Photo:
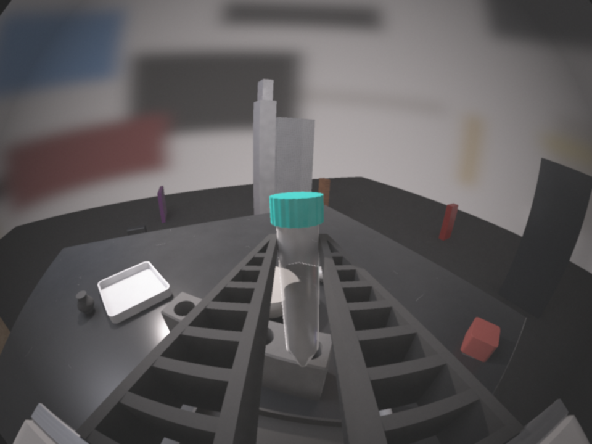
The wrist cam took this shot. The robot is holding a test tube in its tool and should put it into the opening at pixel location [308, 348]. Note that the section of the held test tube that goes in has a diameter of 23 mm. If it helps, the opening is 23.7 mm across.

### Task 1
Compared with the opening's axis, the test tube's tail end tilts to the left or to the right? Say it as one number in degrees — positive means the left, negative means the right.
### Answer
5

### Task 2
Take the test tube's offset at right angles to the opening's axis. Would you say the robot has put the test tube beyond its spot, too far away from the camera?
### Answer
No

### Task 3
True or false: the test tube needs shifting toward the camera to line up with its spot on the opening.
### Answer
False

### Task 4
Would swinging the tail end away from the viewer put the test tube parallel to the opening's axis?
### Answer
no
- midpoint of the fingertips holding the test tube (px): [298, 240]
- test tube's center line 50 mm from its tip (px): [301, 314]
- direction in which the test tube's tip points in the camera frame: [0.03, 0.97, 0.25]
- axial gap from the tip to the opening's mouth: 0.2 cm
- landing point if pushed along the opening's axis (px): [302, 365]
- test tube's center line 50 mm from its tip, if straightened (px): [306, 322]
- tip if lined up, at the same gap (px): [309, 346]
